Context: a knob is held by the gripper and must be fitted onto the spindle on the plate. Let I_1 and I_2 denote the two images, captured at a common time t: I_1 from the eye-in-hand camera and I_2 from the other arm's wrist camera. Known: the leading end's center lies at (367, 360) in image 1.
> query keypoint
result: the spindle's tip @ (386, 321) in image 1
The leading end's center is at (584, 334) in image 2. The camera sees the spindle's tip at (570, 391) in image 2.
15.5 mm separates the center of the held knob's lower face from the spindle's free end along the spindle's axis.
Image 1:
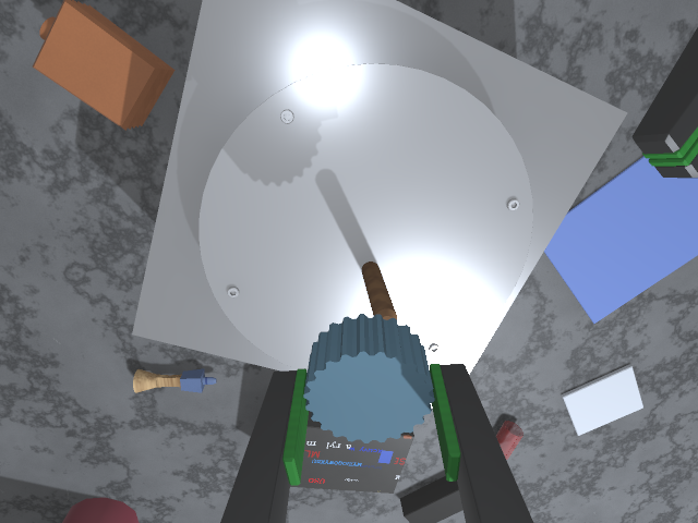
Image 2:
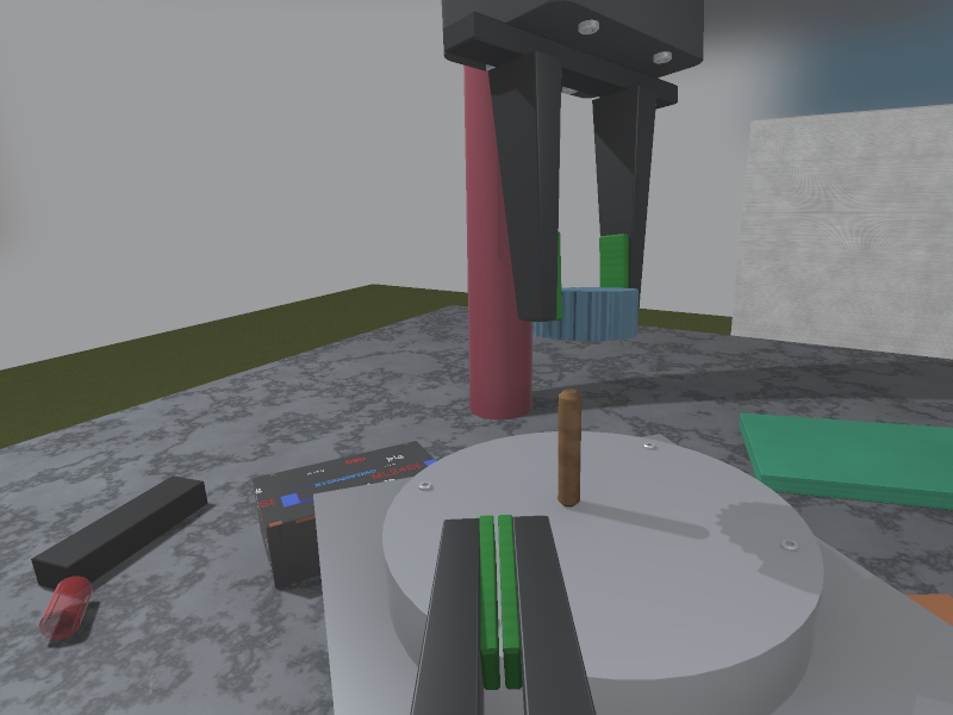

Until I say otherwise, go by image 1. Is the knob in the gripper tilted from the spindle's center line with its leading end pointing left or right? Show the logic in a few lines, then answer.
Leading end at (367, 360)
10 mm back along its center line: (368, 389)
If it were straight, that would be at (373, 386)
The difference has a component of 5.1 px left
At about 4.17 px/mm, that's 5.1 / 4.17 = 1.2 mm
Its rear end leans asin(1.2 / 10) = 7° that way, so its leading end points right
Answer: right
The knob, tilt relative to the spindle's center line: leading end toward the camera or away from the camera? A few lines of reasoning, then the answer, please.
If it were straight, the knob would be seen about 39° from end-on
It's seen about 43° from end-on
Its rear end leans 43 - 39 = 4° away from the camera, so its leading end points toward the camera
Answer: toward
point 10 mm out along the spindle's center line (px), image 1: (393, 341)
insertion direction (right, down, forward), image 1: [-0.09, -0.40, 0.91]
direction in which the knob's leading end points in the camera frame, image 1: [0.02, -0.49, 0.87]
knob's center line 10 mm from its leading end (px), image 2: (585, 301)
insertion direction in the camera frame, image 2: [0.04, 0.96, 0.29]
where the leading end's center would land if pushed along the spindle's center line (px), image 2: (583, 383)
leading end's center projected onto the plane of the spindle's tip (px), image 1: (360, 327)
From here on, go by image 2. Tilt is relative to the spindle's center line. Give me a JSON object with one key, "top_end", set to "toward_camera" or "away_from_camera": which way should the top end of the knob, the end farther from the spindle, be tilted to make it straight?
{"top_end": "toward_camera"}
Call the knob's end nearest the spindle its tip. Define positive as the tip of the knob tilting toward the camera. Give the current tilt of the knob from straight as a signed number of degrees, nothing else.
8
